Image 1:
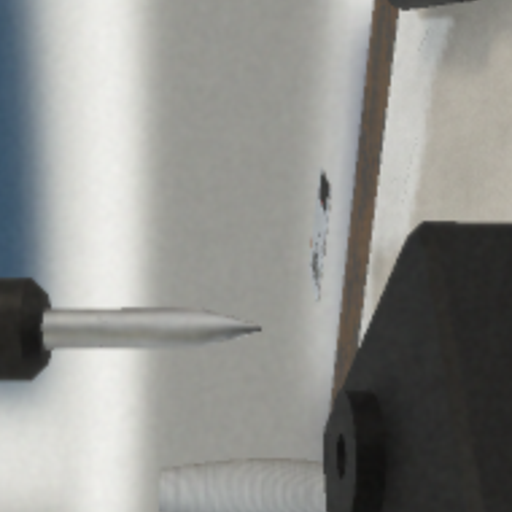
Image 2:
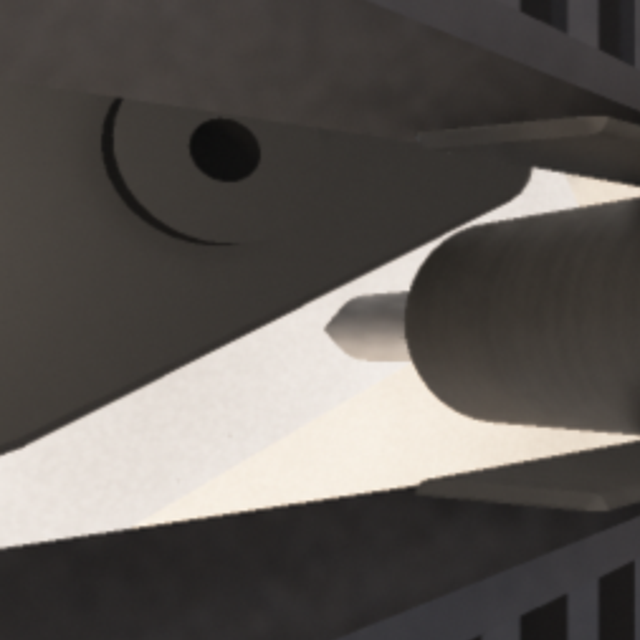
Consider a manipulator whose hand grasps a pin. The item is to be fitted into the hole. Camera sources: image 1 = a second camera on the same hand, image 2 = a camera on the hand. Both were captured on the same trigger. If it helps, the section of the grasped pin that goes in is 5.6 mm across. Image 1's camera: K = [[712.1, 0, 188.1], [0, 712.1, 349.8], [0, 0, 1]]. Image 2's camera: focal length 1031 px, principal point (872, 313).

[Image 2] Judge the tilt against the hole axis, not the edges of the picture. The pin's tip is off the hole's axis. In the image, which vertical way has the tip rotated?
Down

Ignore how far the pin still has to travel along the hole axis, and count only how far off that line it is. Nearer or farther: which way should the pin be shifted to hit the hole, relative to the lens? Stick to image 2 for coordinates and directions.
Nearer

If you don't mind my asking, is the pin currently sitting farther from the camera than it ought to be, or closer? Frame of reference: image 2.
farther

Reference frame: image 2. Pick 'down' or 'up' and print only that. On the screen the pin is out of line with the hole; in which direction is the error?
down

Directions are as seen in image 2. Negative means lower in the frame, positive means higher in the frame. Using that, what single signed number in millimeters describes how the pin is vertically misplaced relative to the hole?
-17.2 mm
